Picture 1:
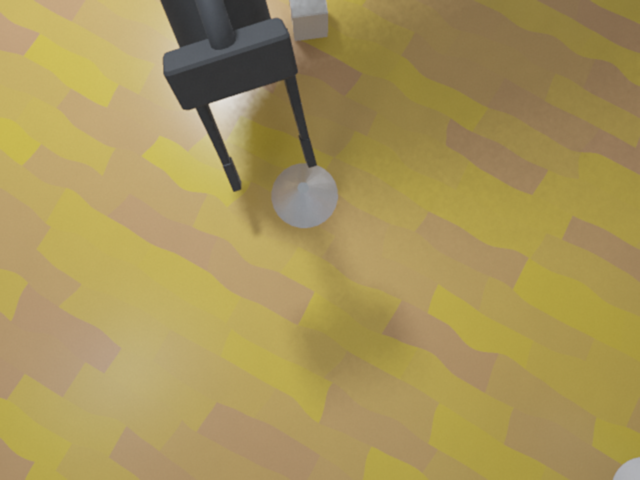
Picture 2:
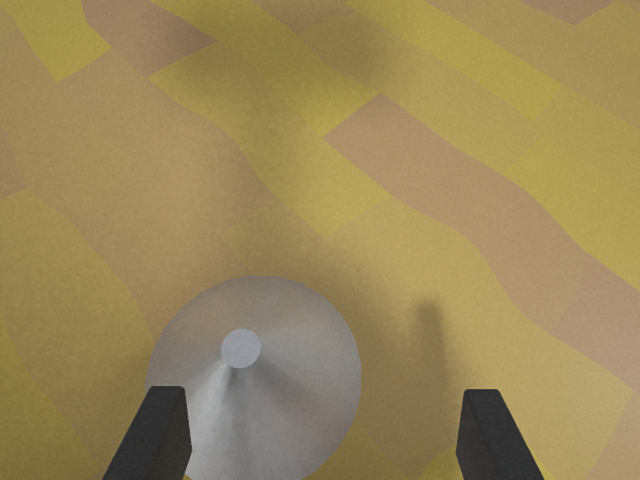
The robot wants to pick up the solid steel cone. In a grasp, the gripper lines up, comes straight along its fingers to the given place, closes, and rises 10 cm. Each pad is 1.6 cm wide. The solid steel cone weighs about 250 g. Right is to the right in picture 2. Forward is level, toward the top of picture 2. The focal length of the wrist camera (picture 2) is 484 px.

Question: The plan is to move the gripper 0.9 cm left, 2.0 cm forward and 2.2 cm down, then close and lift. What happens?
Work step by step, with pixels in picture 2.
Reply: Open fingertips: [186, 357] and [397, 359]
Their height above the table: 0.7 cm
Way in: a finger hits the solid steel cone at [174, 411].
Answer: A finger hits the solid steel cone on the way in.
